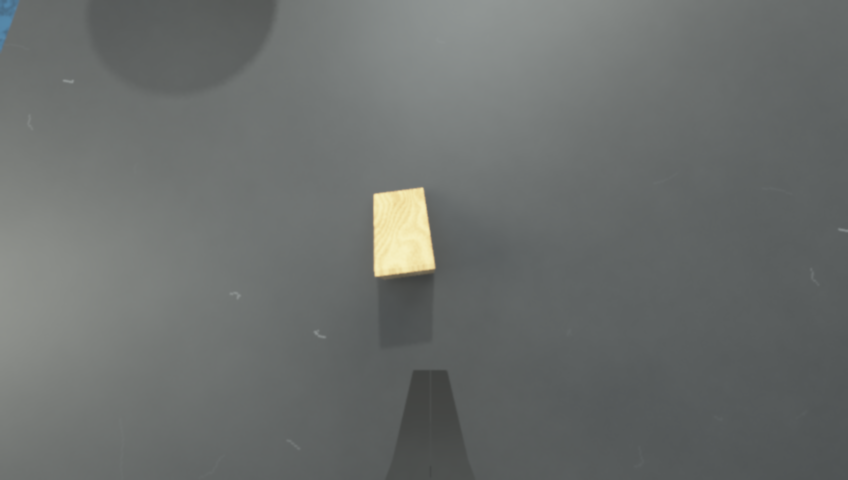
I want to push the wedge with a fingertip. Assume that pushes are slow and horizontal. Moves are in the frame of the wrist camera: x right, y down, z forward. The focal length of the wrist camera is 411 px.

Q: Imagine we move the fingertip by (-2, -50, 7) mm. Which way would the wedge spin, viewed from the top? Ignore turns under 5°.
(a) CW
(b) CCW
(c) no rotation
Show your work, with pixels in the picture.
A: The push goes from (430, 376) to (424, 241).
In the picture, it goes mostly up.
The center of mass is at (403, 242). Projected to the push's height, it's at (401, 237).
The push's line passes right of the center of mass.
Pushing up, right of the center of mass, turns it counterclockwise.
Answer: b
